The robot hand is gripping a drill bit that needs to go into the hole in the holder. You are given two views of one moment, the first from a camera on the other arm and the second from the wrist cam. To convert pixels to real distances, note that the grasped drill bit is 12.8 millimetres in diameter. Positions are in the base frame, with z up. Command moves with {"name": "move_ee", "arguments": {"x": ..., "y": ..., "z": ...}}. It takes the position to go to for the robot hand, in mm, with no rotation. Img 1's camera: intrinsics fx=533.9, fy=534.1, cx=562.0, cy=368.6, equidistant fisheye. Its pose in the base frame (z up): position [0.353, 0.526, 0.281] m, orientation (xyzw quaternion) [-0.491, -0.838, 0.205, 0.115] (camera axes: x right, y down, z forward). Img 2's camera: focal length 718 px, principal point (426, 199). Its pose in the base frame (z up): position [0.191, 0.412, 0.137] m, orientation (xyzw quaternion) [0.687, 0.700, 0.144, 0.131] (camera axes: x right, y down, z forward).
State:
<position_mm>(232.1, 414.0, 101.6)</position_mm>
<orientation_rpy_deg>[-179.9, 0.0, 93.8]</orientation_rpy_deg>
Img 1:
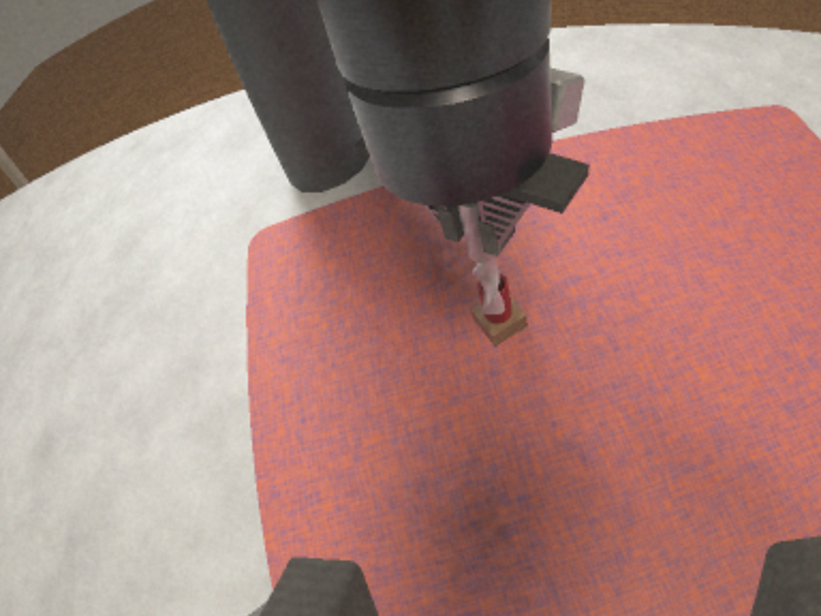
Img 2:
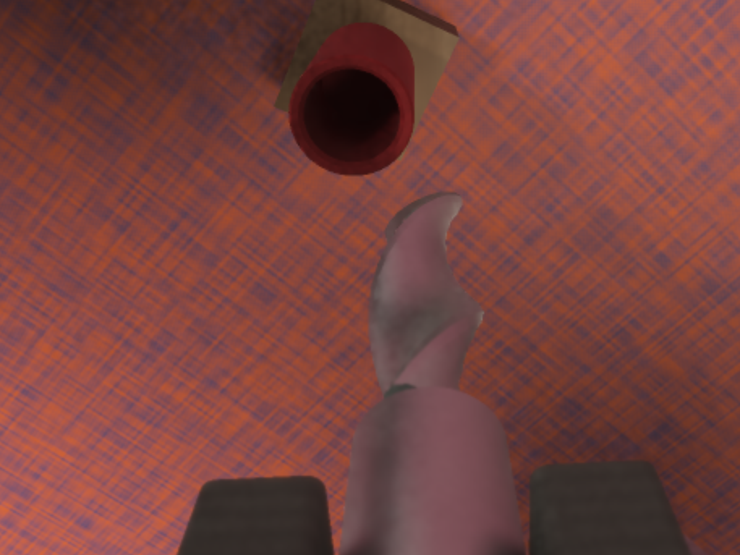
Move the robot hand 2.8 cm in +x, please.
{"name": "move_ee", "arguments": {"x": 260.1, "y": 414.0, "z": 101.6}}
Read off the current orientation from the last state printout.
[-179.9, 0.0, 93.8]
